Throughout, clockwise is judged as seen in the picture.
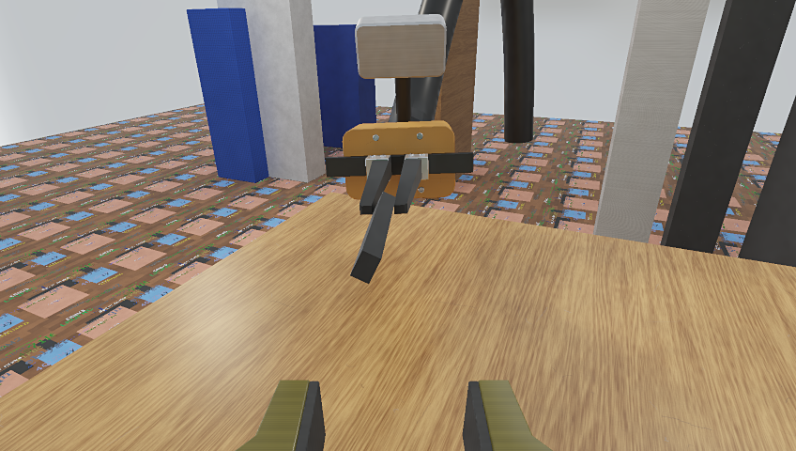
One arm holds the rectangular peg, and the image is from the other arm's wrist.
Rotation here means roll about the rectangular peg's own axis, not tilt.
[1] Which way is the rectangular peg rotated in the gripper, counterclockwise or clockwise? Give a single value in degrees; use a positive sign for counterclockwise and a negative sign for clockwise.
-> -28
